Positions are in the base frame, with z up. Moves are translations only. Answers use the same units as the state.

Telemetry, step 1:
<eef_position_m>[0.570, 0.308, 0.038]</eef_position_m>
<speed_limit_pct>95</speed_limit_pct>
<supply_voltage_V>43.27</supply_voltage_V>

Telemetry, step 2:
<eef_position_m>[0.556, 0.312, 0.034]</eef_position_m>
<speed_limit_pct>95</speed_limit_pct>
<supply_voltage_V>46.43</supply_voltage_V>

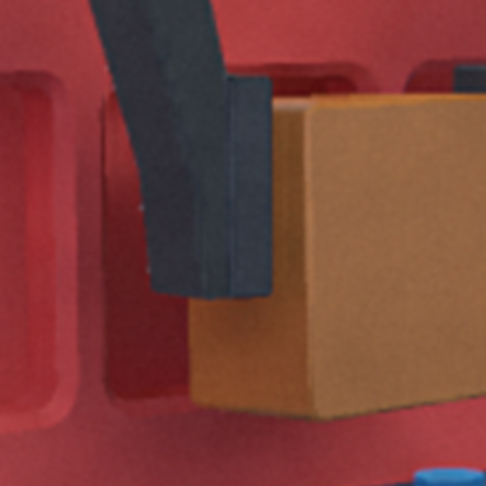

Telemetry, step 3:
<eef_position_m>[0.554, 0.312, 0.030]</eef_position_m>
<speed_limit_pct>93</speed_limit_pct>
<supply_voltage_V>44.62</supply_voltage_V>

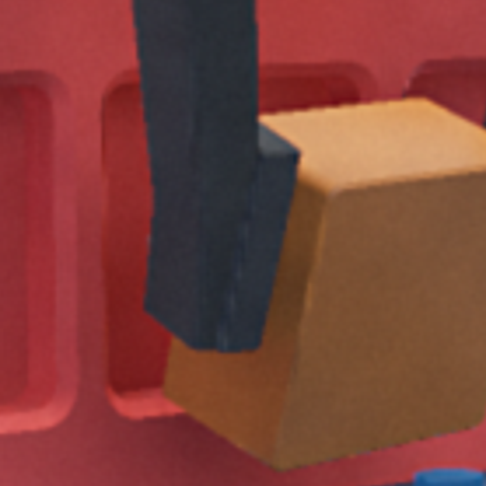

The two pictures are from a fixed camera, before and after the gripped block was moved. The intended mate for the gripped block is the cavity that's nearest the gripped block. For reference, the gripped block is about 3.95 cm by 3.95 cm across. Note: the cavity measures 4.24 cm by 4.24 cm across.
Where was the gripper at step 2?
[0.556, 0.312, 0.034]
